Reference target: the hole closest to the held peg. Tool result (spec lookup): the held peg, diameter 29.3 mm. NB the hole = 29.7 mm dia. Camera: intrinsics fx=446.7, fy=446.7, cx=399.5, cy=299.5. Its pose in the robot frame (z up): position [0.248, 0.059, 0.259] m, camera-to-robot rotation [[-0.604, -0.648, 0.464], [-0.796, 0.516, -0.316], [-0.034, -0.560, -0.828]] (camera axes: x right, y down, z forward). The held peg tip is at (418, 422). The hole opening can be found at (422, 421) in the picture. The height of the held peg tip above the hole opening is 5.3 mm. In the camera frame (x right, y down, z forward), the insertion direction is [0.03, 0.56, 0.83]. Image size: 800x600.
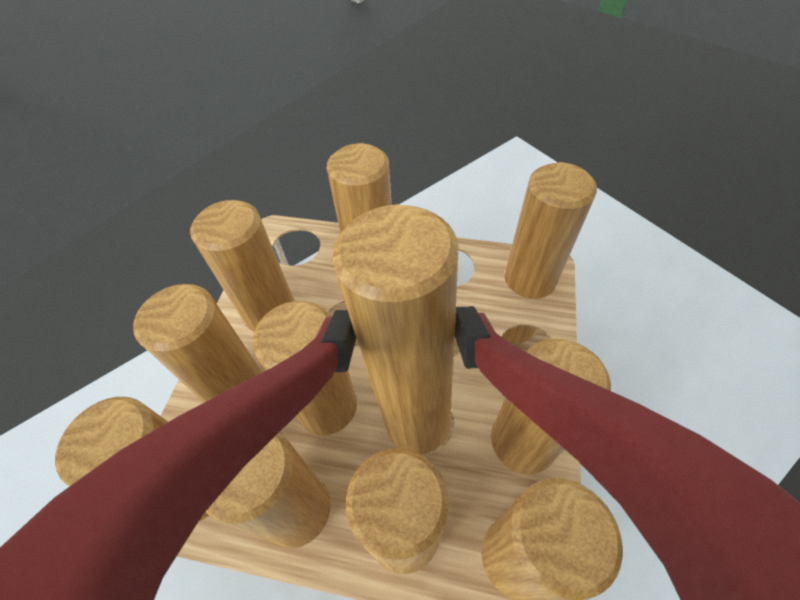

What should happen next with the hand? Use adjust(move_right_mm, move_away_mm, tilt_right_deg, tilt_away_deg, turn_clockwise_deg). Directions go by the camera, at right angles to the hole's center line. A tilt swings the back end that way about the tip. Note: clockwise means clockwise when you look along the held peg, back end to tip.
adjust(1.9, 2.4, 2, 0, 0)

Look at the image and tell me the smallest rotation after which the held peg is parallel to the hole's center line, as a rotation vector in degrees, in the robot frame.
[2, -2, 0]

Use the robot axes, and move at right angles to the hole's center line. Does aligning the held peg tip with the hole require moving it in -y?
yes

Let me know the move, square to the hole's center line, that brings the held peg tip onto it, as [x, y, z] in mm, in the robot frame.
[0.7, -3.1, 0.0]

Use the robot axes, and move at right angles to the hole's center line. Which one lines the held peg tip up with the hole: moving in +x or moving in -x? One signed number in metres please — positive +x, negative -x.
0.0007

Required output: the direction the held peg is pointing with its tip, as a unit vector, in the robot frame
[-0.03, -0.03, -1.00]
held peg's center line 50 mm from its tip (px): (411, 376)
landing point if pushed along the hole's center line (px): (418, 426)
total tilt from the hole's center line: 2 degrees
